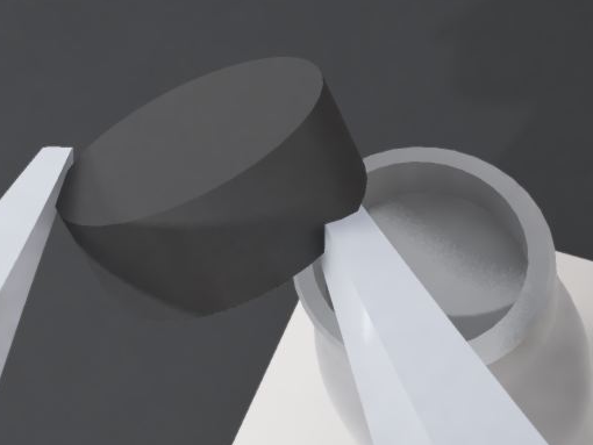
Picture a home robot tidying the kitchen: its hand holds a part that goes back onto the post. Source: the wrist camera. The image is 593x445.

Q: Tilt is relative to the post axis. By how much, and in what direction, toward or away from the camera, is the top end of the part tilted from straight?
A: 27° away from the camera

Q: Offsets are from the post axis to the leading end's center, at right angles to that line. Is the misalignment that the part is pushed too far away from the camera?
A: Yes

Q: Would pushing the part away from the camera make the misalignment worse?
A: Yes

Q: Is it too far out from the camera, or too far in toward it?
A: Too far out from the camera, 9 mm.

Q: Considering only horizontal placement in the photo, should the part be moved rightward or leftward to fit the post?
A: It should be moved rightward.
